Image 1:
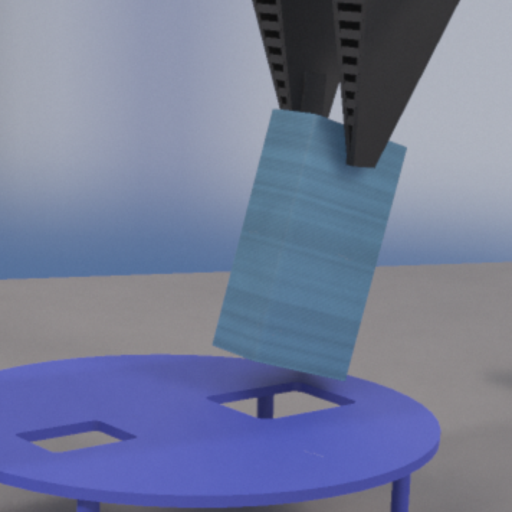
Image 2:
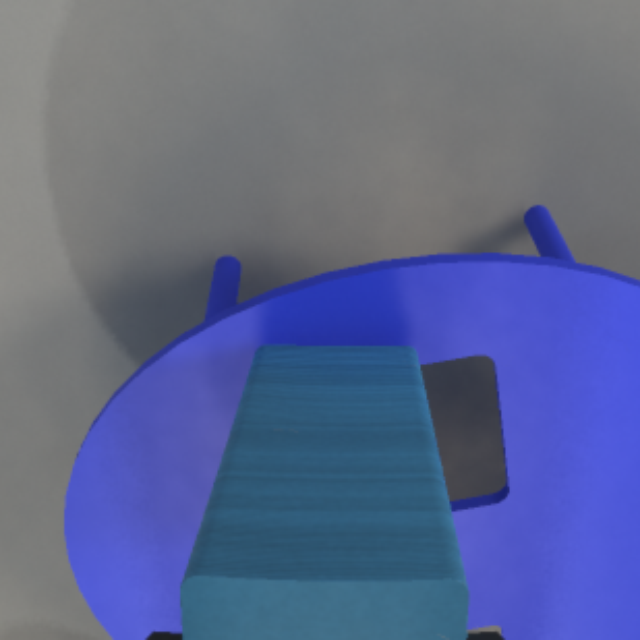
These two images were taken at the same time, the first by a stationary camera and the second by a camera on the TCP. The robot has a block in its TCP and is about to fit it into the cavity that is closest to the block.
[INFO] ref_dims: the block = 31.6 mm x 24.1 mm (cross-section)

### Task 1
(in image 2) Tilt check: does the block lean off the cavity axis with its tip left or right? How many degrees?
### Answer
Right, 1°
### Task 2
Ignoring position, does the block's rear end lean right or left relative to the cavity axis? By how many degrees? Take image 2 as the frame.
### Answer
Left, 1°
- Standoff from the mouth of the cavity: 6 mm
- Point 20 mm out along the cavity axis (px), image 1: (284, 327)
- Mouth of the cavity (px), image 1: (281, 399)
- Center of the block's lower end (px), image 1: (278, 363)
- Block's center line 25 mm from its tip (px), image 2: (332, 513)
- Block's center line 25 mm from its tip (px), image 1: (301, 276)
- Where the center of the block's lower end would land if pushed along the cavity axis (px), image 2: (334, 415)
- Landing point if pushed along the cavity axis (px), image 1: (278, 385)
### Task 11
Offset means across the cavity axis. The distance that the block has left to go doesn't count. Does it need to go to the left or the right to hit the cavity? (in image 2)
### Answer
right
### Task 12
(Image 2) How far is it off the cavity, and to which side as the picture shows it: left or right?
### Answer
13 mm to the left
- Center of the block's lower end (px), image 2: (335, 439)
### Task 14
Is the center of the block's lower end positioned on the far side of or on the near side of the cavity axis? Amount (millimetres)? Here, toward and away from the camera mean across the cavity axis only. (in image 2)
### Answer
Near side, 8 mm
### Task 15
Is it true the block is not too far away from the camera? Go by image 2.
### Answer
Yes
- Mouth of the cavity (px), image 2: (422, 445)
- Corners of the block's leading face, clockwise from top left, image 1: (209, 344), (302, 365), (347, 382), (253, 361)
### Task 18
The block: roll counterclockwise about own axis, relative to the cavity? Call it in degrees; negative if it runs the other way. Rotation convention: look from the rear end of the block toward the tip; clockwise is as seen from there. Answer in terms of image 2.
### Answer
-9
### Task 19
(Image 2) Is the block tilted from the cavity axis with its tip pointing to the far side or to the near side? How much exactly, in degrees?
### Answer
Far side, 16°
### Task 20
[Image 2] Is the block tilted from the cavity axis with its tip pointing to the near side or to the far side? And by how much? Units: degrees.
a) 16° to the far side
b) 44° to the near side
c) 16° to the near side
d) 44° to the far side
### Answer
a
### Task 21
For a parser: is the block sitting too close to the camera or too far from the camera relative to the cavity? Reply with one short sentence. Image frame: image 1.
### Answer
It is too far from the camera.
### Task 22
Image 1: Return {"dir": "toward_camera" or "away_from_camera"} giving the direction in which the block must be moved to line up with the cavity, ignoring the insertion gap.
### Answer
{"dir": "toward_camera"}
